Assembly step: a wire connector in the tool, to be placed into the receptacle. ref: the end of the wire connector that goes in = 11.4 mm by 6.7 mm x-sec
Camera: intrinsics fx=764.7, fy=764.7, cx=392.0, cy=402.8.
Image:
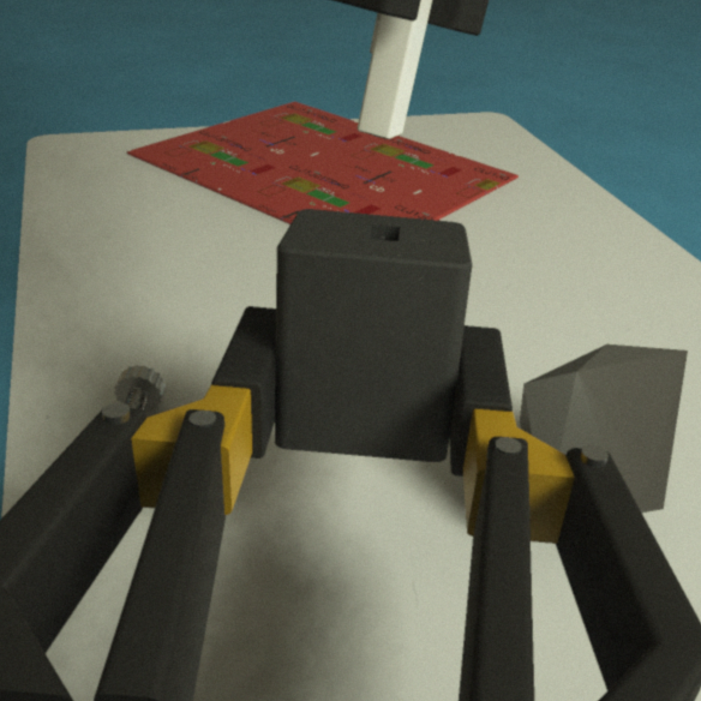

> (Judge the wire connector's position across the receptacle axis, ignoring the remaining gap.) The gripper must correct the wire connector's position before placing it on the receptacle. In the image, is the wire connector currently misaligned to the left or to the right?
To the left

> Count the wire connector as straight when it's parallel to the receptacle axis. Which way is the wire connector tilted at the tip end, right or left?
Left
